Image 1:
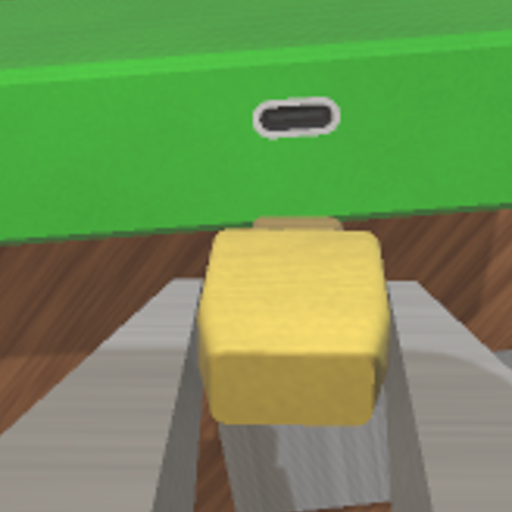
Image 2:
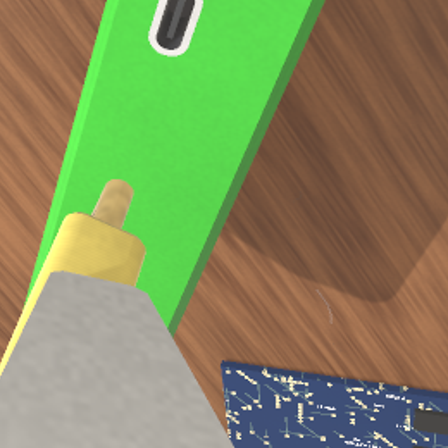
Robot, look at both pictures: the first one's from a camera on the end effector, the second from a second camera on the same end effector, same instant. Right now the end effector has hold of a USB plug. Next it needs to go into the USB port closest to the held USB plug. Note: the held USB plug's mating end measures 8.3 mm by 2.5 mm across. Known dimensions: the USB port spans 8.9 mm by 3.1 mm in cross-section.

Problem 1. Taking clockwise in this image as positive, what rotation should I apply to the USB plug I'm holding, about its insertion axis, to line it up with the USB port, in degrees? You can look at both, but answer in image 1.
-5°

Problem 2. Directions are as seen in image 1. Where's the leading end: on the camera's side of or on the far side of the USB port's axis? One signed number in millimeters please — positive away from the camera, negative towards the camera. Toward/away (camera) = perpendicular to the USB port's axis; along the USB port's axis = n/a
0.3

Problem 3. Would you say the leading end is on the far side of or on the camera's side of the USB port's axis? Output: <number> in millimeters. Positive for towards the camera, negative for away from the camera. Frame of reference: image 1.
-0.3

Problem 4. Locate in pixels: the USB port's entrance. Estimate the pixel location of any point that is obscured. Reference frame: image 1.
(296,117)

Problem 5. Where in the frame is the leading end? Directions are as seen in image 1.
(297,228)

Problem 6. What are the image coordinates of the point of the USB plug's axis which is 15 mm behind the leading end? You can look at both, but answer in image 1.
(294,312)

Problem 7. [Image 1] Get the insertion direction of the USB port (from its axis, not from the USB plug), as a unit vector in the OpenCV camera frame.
[0.01, -0.30, 0.95]

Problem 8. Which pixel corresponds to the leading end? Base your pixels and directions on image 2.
(109,208)

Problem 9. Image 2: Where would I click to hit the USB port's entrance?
(175,20)

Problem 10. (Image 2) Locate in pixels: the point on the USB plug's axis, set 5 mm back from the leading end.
(93,252)

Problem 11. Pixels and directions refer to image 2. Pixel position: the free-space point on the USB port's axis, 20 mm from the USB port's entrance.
(132,135)

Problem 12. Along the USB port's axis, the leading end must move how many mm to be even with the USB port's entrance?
30.1 mm

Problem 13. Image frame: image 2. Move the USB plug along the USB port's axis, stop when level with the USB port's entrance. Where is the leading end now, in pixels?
(179,17)

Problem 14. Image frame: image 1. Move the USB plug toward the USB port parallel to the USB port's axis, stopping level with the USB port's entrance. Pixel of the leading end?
(301,120)
